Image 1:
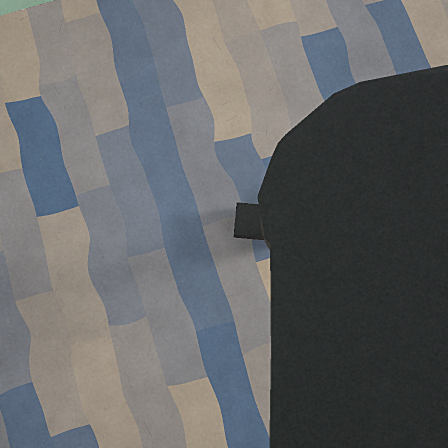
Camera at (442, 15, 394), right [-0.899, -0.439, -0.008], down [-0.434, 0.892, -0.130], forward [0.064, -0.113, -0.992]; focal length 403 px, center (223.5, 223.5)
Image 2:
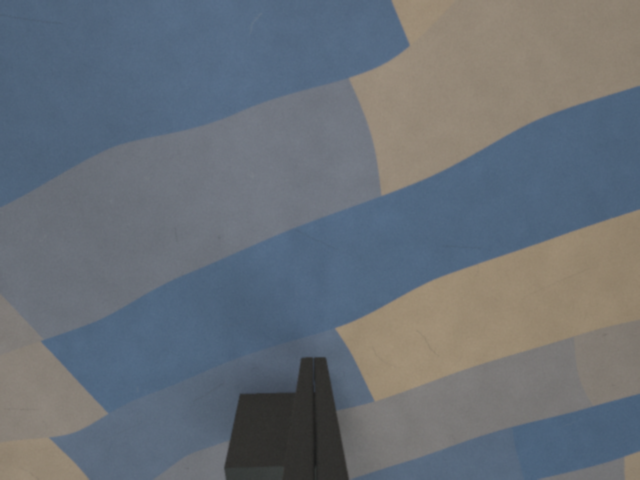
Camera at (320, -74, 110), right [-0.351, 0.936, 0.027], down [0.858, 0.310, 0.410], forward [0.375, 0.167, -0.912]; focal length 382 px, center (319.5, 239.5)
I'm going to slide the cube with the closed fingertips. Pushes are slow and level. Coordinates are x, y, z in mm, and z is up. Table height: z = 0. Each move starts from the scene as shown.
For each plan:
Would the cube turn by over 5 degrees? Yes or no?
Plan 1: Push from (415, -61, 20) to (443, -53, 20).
Yes
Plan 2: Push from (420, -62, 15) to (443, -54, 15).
Yes
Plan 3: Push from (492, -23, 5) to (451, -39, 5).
No
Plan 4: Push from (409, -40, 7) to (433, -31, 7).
Yes
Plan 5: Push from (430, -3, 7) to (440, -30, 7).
No
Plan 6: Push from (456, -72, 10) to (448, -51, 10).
No
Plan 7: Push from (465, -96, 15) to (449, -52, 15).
No
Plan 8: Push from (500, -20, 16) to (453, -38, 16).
No
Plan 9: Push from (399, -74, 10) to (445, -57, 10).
Yes
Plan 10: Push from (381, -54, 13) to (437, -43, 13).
No
